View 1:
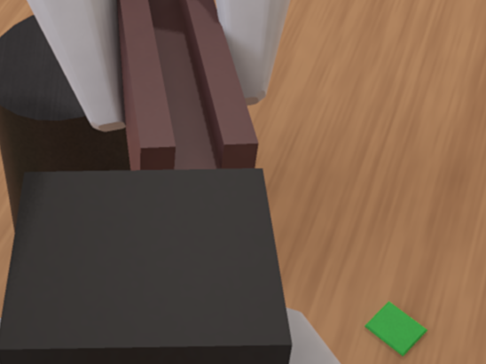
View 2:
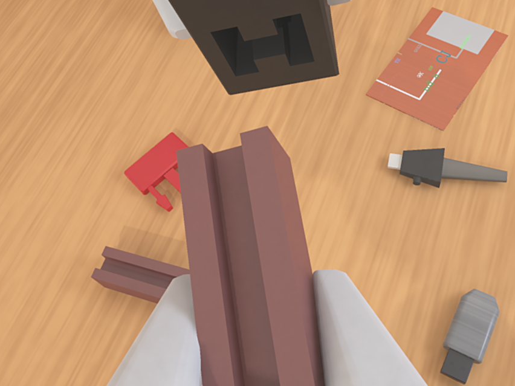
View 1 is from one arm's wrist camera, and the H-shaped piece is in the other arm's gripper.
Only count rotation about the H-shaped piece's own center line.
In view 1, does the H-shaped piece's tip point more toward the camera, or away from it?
Toward
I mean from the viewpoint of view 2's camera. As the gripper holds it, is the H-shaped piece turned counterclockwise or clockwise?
Counterclockwise
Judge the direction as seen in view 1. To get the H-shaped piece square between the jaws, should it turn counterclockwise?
Yes
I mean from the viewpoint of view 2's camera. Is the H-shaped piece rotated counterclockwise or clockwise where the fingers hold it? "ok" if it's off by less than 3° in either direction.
Counterclockwise
